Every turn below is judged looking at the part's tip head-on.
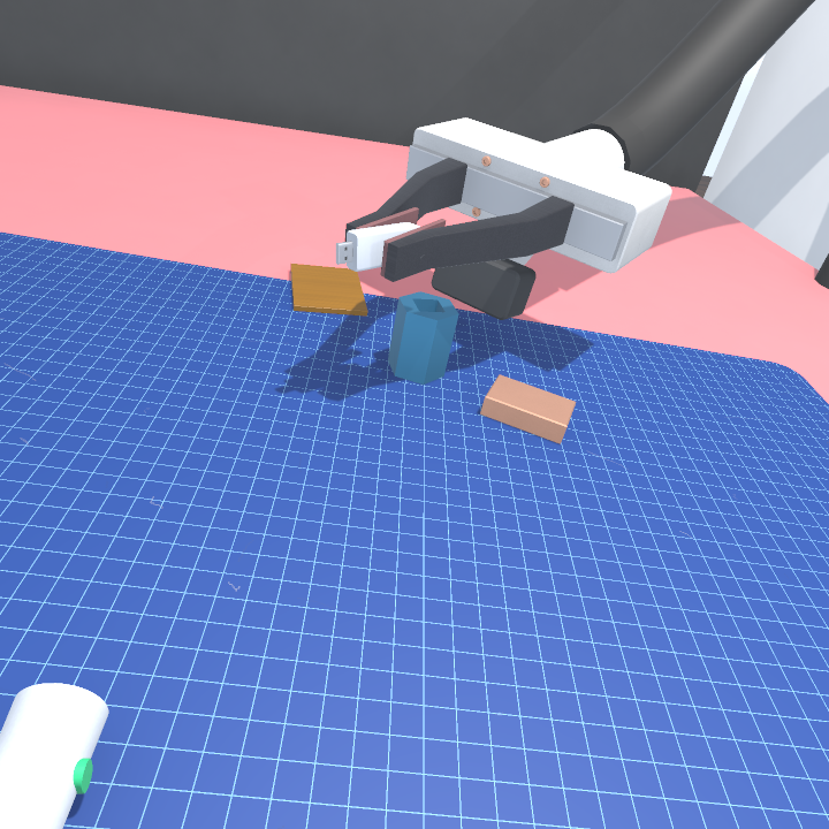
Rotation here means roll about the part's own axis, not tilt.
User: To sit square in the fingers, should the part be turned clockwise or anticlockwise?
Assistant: Clockwise
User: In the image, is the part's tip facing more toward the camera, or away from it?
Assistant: Toward
